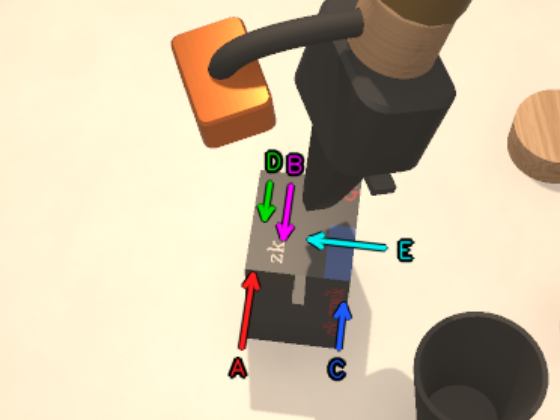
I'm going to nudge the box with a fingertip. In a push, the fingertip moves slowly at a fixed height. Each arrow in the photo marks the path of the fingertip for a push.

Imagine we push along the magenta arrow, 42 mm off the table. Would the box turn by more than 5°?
Yes
